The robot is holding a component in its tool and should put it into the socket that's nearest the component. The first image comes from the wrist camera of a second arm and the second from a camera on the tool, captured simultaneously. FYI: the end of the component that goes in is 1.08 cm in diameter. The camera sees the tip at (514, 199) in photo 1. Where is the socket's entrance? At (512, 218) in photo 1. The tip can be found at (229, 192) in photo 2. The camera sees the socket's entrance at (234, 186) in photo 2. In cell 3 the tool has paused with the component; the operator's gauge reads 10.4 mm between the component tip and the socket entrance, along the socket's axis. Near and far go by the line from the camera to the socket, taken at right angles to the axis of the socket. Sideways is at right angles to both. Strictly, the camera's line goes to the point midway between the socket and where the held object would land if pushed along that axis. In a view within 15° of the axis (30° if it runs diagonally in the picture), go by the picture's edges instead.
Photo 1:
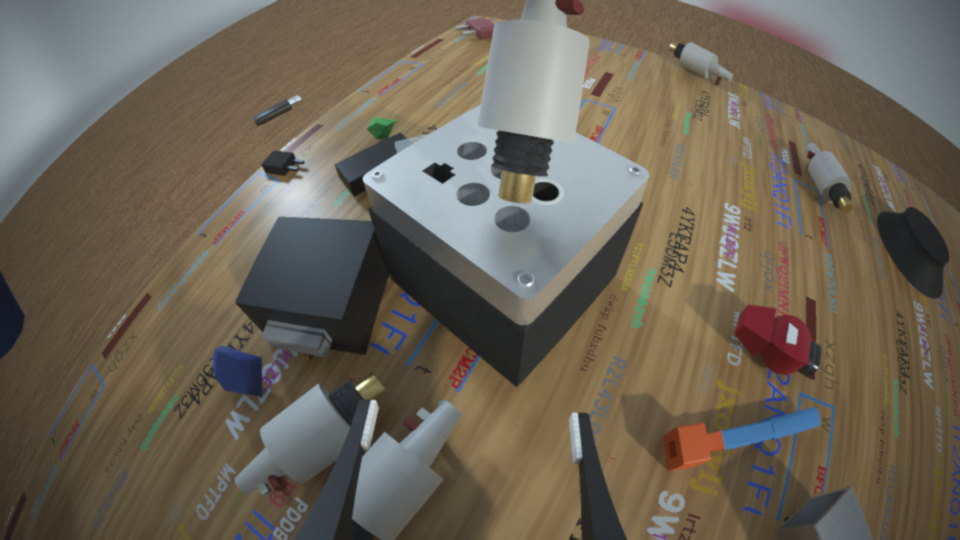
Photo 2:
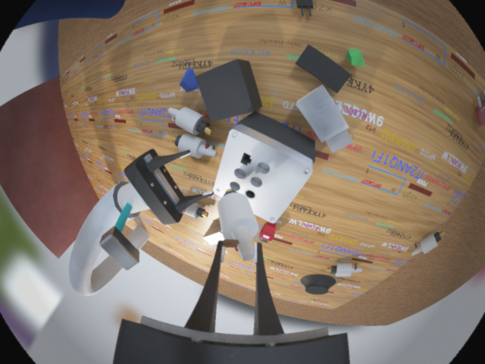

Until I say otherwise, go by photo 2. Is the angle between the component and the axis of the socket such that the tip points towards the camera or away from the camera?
Away

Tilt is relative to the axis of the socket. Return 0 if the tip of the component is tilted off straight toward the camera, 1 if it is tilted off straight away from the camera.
1

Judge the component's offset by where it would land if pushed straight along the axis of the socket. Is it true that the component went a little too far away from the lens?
Yes

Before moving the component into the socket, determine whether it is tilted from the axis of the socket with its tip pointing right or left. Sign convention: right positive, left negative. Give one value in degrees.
-27.2

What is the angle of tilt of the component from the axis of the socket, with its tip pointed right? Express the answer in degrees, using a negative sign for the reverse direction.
-27.2

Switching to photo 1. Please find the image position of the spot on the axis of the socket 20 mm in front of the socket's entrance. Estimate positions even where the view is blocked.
(513, 173)

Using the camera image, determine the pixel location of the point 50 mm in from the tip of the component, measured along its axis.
(540, 43)

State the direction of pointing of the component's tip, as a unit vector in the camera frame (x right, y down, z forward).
[-0.15, 0.92, 0.36]

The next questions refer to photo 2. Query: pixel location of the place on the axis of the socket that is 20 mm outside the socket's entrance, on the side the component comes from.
(226, 198)

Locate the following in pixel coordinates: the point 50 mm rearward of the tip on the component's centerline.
(239, 228)

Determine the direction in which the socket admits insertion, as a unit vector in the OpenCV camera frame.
[0.36, -0.55, 0.75]

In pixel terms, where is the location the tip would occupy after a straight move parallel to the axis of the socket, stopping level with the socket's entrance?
(233, 186)

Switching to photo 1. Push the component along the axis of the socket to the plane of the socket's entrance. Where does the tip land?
(513, 221)
